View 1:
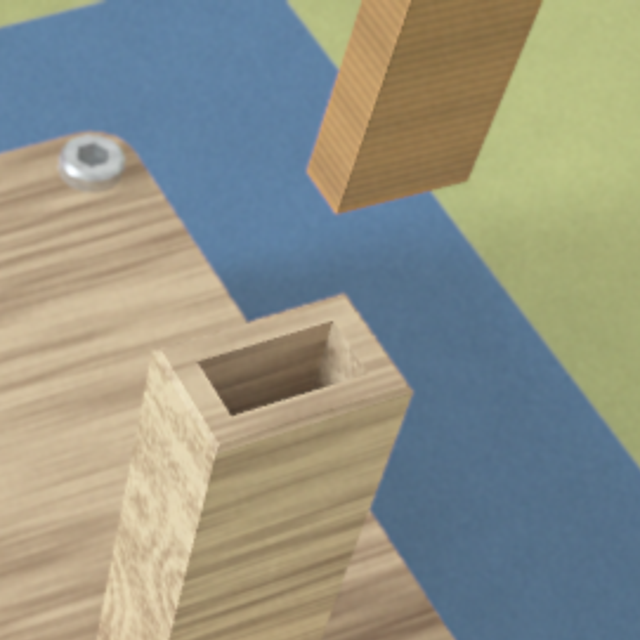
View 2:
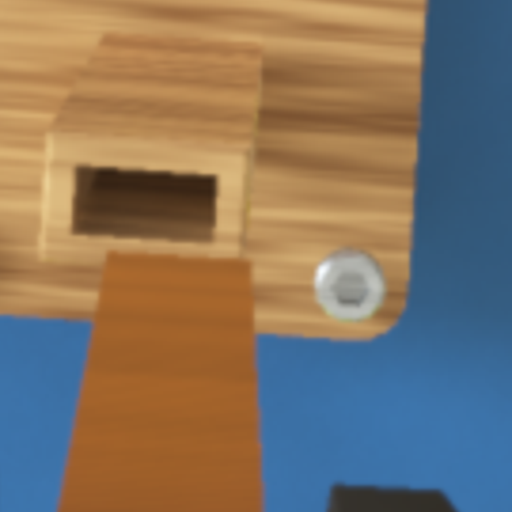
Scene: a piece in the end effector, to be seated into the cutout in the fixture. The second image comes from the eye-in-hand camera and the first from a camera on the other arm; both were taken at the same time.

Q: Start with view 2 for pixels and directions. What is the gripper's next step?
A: Swing the piece's back end 3° to the left, pivoting on its tip. Move the piece 0.004 m to the left. Then push it straight in.
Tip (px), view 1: (387, 176)
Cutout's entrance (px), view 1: (283, 367)
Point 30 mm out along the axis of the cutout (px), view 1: (384, 8)
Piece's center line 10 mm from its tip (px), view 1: (435, 45)
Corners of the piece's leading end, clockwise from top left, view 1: (306, 171), (436, 140), (467, 181), (336, 214)
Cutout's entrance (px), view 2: (144, 204)
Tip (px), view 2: (177, 284)
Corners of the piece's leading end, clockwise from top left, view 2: (107, 250), (251, 259), (247, 319), (103, 310)
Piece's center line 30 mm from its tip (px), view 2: (162, 493)
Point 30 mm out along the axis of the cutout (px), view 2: (99, 350)
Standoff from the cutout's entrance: 0.017 m
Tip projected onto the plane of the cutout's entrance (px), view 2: (192, 212)
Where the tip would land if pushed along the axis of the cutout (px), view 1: (331, 356)

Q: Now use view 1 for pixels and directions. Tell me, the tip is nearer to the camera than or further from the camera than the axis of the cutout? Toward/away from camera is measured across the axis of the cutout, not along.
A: Further

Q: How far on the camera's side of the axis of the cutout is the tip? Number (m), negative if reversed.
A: -0.002
